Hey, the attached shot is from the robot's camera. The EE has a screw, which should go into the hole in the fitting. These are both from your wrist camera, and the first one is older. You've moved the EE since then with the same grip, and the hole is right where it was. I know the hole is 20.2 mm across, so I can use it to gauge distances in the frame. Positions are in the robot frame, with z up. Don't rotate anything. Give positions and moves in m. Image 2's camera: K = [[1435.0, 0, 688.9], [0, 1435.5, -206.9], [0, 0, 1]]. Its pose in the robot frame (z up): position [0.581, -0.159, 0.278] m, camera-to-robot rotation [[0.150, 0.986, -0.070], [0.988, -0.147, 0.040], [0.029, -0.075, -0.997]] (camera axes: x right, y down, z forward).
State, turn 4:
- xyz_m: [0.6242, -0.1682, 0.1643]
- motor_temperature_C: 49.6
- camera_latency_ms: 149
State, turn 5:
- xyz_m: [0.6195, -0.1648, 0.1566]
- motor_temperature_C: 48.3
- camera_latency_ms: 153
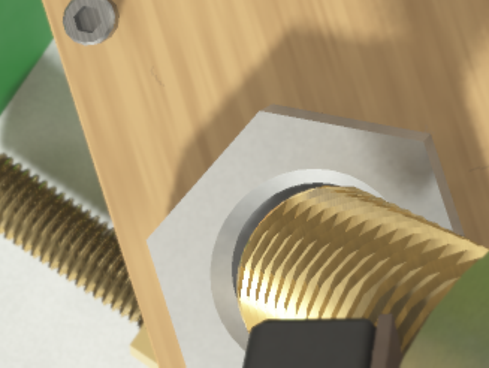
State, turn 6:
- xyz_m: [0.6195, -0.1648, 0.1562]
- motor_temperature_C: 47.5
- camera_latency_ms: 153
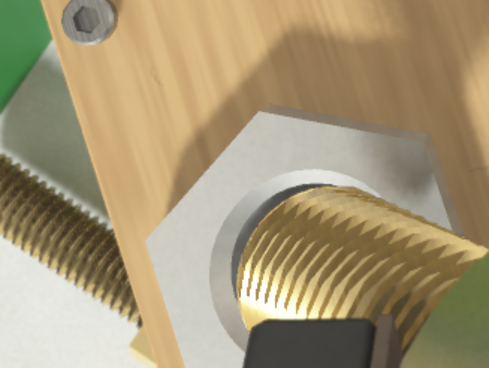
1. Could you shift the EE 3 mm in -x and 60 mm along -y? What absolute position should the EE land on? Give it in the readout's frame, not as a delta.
[0.6165, -0.2248, 0.1562]
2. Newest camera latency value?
153 ms
